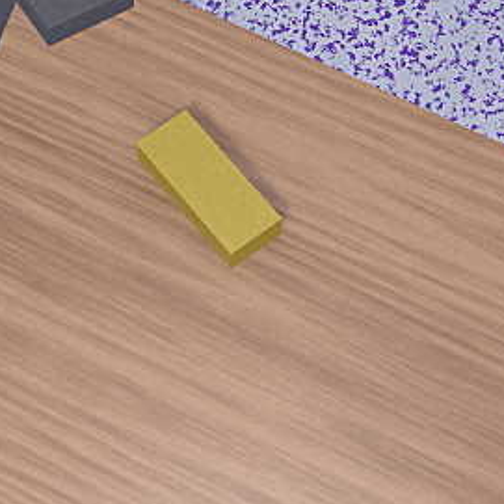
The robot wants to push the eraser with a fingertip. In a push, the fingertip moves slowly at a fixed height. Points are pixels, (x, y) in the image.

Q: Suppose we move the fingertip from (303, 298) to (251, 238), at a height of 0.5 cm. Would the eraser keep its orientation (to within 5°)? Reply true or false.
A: true
